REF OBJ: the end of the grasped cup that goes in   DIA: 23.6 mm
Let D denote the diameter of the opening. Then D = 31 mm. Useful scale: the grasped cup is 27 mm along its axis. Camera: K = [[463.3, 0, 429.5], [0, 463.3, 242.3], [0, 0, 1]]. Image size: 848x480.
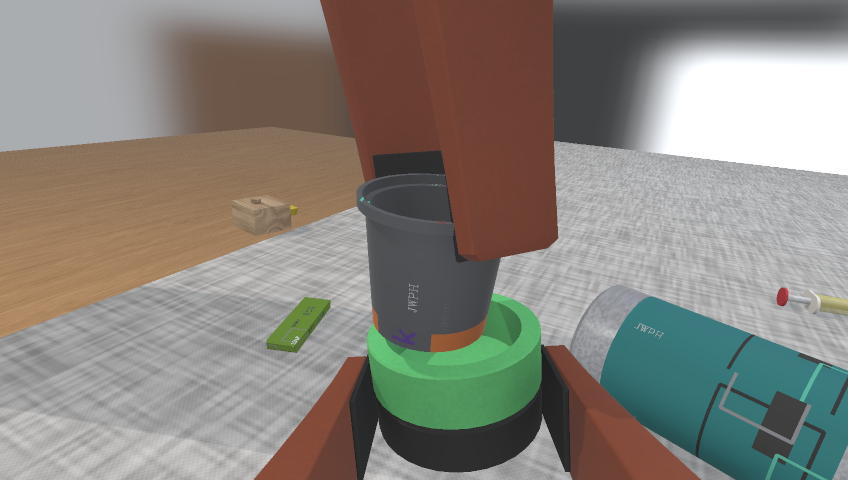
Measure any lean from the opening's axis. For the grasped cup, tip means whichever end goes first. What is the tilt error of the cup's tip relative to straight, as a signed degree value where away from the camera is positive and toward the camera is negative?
+5°

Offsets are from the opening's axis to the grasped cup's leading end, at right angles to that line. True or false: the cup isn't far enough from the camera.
True

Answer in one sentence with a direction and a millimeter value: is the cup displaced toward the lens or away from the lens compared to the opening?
It is displaced 6.1 mm toward the lens.

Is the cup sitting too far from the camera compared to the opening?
No

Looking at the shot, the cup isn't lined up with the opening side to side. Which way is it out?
Left

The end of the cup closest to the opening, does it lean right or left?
It leans left.
